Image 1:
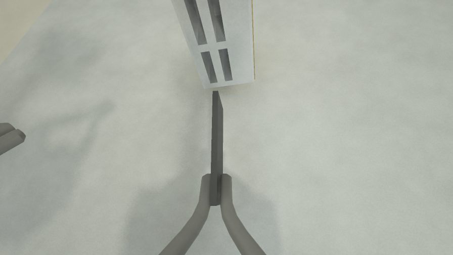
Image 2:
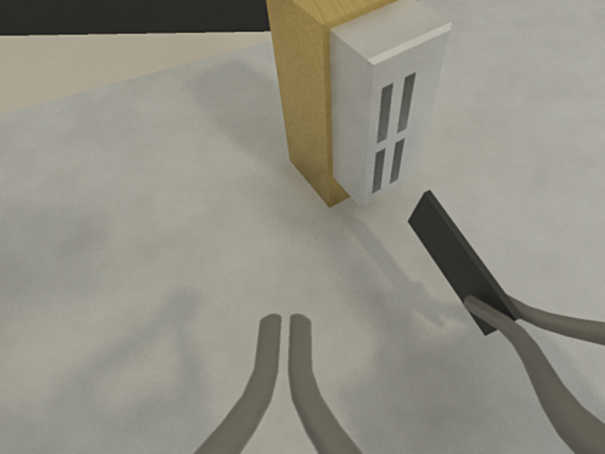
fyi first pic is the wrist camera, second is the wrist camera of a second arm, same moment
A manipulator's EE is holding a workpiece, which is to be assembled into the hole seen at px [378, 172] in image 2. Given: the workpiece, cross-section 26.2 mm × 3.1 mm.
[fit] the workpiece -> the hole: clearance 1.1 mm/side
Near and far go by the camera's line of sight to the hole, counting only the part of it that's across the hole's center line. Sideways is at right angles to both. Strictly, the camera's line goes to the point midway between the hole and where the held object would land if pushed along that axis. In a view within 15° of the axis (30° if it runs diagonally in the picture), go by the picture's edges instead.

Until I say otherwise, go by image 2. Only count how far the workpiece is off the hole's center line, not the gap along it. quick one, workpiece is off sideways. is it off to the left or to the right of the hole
to the right

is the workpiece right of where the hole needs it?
yes

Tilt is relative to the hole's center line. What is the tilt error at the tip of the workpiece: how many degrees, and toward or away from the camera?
6° toward the camera

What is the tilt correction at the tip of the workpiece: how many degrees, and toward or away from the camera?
6° away from the camera

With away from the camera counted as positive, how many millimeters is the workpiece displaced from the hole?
4.7 mm

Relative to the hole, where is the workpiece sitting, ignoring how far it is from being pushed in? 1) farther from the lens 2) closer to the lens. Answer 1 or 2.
1

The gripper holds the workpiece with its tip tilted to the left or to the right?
The tip is tilted to the right.

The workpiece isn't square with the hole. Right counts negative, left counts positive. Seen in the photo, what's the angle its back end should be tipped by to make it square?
-9°
